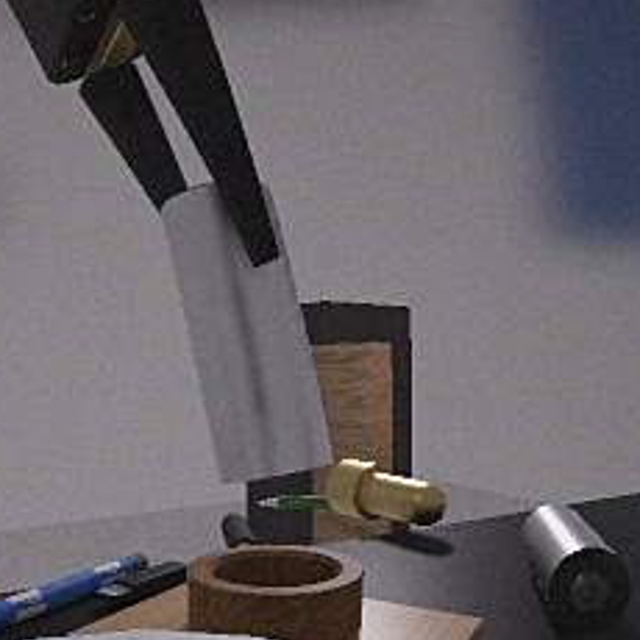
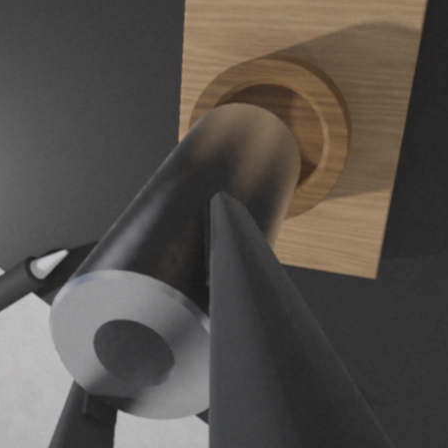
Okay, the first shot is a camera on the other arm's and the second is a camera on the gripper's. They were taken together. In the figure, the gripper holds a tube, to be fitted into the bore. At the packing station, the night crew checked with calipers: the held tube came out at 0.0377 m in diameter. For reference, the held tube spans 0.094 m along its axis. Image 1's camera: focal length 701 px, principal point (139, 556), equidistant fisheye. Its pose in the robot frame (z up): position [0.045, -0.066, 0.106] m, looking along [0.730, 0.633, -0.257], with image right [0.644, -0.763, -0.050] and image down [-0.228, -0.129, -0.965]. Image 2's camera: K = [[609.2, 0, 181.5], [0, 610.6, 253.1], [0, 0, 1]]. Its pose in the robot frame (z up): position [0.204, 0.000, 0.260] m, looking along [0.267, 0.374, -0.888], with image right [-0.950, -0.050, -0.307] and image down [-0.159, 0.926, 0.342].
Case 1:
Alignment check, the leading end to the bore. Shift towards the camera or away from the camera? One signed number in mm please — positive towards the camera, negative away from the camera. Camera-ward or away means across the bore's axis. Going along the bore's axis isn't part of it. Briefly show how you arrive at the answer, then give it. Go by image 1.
Image 1: leading end at (277, 472), bore at (275, 566)
Image 2: leading end at (241, 161), bore at (264, 143)
Let g be the gap along the axis, d the offset away from image 1's camera, and s the offset to the right in image 1
s ≈ 0.8 mm
In image 1 it looks 30.4 mm out along the axis: 0.96 g + 0.28 d = 30.4
In image 2 it looks 9.0 mm out along the axis: 0.25 g + 0.9 d - 0.34 s = 9.0
Solving: g = 31.2 mm, d = 1.6 mm
Final answer: +1.6
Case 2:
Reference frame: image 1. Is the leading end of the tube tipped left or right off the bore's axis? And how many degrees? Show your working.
Leading end at (277, 472)
50 mm back along its center line: (244, 322)
If it were straight, that would be at (272, 317)
The difference has a component of 28.1 px left
At about 3.12 px/mm, that's 28.1 / 3.12 = 9.0 mm
Its rear end leans asin(9.0 / 50) = 10° that way, so its leading end points right
Final answer: right, 10 deg
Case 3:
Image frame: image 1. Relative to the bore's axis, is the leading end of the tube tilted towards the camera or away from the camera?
towards
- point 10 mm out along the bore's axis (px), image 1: (275, 537)
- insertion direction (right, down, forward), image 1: [0.05, 0.96, 0.26]
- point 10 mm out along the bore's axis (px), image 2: (259, 149)
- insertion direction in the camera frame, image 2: [0.31, -0.34, 0.89]
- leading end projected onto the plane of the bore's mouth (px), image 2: (259, 143)
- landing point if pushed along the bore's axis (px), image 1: (277, 565)
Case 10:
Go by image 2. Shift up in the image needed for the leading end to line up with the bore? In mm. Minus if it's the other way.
0.0
